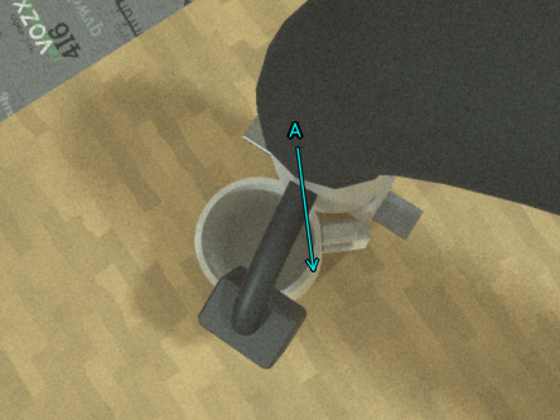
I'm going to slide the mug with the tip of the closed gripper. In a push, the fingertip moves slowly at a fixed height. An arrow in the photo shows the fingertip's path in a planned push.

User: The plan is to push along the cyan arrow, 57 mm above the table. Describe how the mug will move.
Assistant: It slides, and turns clockwise by about 40° (seen from above).
